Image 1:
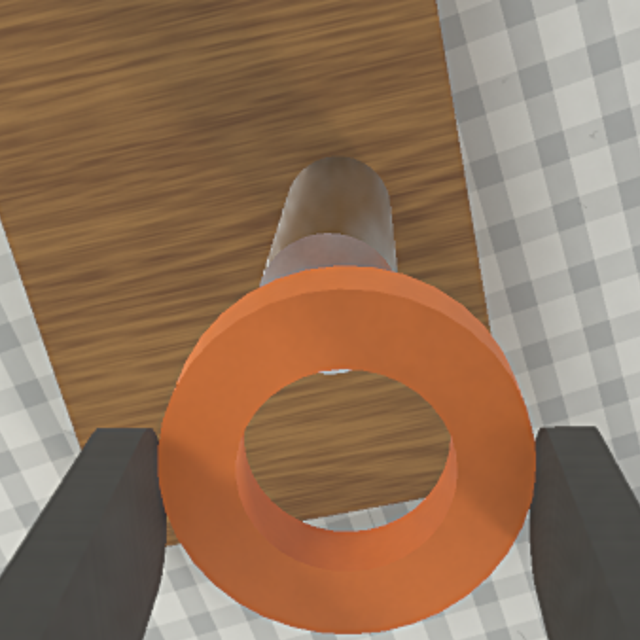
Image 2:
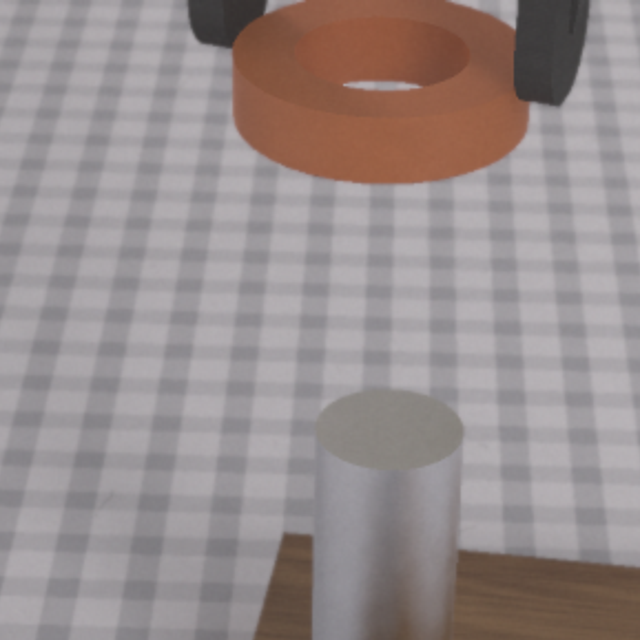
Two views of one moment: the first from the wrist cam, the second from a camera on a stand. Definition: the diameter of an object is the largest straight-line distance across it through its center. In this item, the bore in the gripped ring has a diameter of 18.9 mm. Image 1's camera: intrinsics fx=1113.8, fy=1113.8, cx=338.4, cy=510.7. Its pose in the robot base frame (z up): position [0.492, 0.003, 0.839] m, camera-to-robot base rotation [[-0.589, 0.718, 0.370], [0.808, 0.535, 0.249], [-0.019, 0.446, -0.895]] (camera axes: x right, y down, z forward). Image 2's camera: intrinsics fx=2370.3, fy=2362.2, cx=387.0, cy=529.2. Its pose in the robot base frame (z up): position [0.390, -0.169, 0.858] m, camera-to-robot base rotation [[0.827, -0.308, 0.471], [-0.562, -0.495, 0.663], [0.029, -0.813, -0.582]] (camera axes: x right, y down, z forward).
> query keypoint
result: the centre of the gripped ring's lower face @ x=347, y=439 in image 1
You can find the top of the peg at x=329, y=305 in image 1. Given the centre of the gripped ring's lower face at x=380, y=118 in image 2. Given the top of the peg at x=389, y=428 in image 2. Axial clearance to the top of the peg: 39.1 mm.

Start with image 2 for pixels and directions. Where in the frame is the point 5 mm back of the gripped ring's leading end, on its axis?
x=382, y=75

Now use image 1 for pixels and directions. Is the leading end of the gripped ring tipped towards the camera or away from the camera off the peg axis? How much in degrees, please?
0 degrees

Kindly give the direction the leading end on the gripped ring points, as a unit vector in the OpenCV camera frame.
[0.01, -0.45, 0.90]

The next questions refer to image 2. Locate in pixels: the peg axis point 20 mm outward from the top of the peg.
x=394, y=280

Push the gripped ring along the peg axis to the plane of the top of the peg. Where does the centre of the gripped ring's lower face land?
x=372, y=418

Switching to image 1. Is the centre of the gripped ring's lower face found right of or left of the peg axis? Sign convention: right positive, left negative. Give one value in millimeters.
+3

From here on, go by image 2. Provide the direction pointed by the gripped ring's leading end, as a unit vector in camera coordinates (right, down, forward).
[-0.02, 0.81, 0.58]

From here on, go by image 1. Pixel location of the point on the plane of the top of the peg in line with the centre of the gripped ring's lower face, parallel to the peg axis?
x=351, y=316

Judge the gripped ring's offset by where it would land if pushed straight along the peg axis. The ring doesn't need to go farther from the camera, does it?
No, it doesn't.

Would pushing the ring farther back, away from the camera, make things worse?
Yes

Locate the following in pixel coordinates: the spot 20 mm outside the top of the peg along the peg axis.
x=324, y=358

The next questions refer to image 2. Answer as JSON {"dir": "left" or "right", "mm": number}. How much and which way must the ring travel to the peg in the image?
{"dir": "right", "mm": 2}

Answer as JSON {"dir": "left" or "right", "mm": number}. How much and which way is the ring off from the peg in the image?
{"dir": "left", "mm": 2}
